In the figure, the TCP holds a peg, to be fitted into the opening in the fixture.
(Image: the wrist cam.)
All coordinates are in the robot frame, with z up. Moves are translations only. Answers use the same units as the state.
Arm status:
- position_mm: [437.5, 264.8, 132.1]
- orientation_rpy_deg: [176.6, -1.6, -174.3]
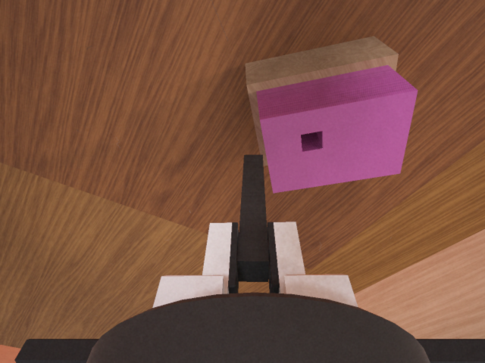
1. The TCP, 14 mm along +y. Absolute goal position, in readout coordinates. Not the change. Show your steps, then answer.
Now at [437.5, 264.8, 132.1]
Move by [0.0, 14.0, 0.0]
x: 437.5 + 0.0 = 437.5
y: 264.8 + 14.0 = 278.8
z: 132.1 + 0.0 = 132.1
Answer: [437.5, 278.8, 132.1]
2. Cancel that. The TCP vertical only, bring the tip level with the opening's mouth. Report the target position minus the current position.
[0.0, 0.0, -9.1]
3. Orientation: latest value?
[176.6, -1.6, -174.3]
